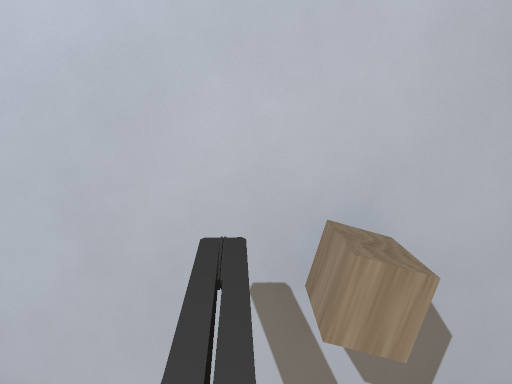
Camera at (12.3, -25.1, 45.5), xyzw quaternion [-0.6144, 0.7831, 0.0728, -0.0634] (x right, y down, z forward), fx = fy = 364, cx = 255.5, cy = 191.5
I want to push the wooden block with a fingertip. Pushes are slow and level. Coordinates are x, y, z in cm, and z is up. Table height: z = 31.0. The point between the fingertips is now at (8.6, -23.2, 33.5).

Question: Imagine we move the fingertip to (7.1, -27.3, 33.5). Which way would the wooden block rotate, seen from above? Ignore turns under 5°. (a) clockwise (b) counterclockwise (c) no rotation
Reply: a

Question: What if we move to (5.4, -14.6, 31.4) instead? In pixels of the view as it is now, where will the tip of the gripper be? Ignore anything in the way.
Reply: (52, 340)

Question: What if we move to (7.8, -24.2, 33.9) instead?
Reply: (257, 259)

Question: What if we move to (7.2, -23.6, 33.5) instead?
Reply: (244, 275)

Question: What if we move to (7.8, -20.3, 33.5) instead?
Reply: (150, 280)

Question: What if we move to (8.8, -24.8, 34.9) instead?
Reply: (270, 236)
